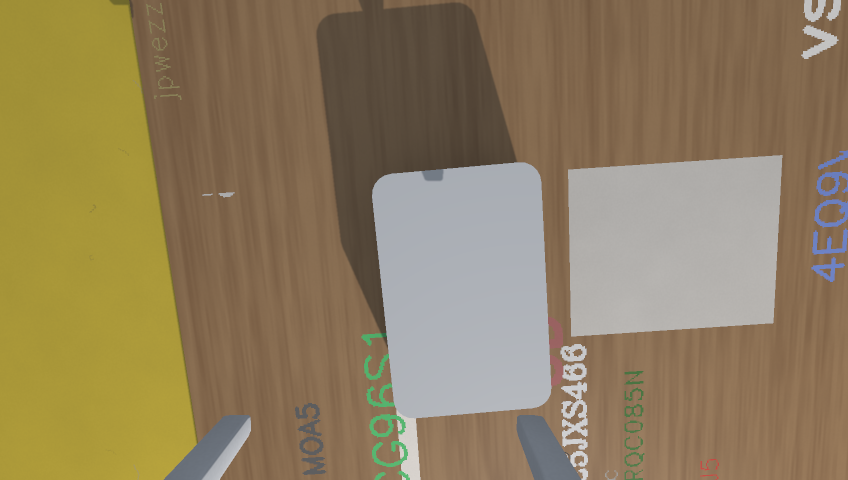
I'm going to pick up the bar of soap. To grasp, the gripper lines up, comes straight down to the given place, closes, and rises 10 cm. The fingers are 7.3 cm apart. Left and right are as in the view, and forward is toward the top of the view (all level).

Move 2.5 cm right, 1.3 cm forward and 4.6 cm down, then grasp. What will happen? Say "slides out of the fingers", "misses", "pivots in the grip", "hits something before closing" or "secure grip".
secure grip

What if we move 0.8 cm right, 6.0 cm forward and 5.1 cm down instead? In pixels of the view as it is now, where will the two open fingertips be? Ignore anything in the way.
[317, 197] and [510, 198]

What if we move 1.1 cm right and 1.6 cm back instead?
[294, 474] and [555, 474]

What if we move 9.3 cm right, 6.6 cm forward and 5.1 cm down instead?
[545, 181] and [739, 182]
